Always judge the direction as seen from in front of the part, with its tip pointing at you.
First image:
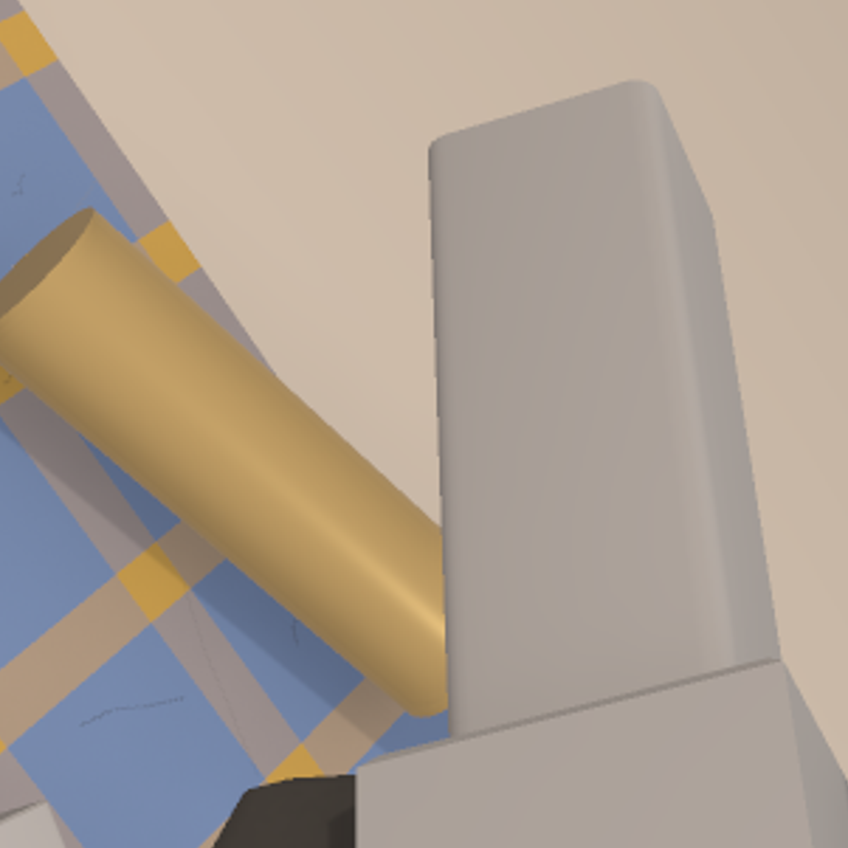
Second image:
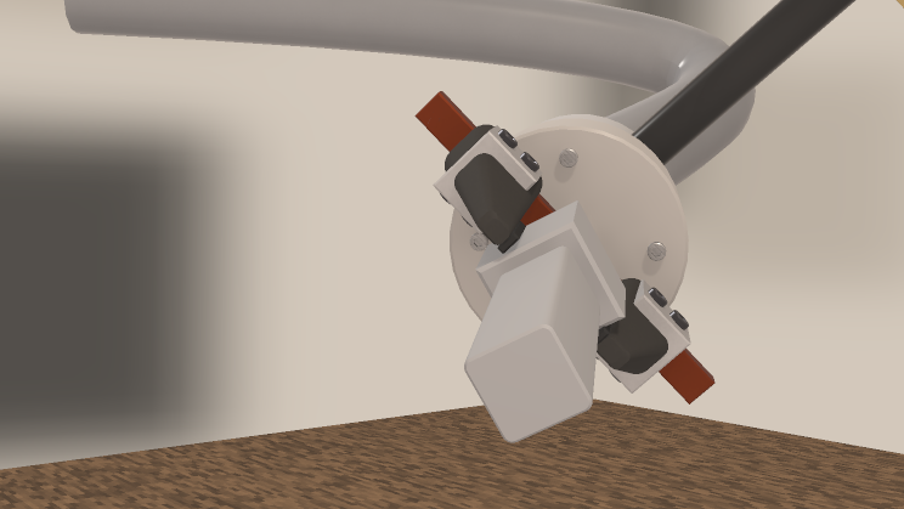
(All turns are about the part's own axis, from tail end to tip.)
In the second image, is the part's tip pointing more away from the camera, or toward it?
Toward

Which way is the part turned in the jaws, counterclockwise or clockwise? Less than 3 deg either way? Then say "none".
Clockwise
